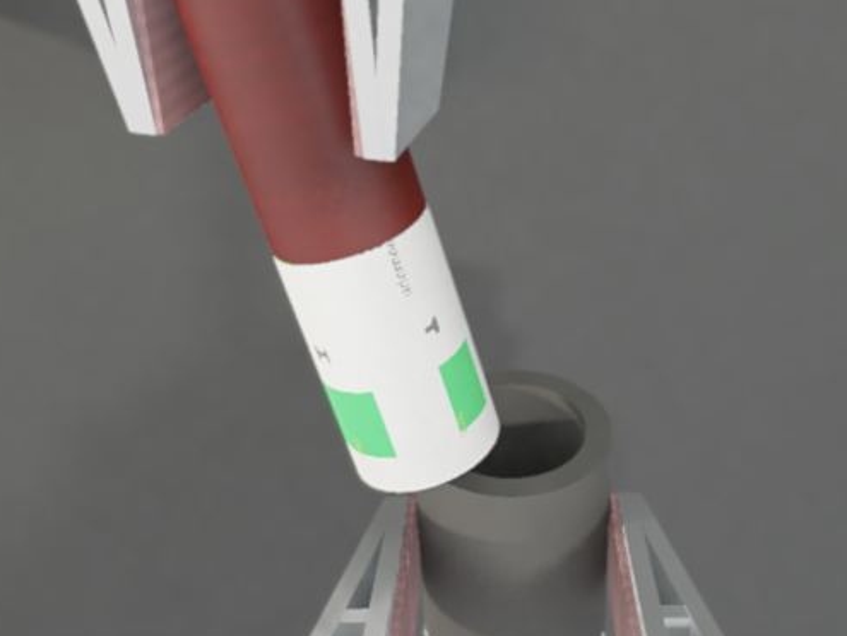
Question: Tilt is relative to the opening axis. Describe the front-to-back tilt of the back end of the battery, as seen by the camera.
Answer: Leaning away from the camera
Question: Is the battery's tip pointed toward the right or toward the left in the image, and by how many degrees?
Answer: Toward the right, 14°
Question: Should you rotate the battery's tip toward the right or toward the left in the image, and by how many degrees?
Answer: Toward the left, 14°
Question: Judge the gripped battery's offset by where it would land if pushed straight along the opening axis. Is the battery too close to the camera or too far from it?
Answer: Too close
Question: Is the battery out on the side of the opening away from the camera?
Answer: No
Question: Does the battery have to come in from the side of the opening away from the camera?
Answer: No
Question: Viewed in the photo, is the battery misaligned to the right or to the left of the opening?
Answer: Left
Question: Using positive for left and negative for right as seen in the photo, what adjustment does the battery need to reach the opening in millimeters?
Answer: -10.6 mm
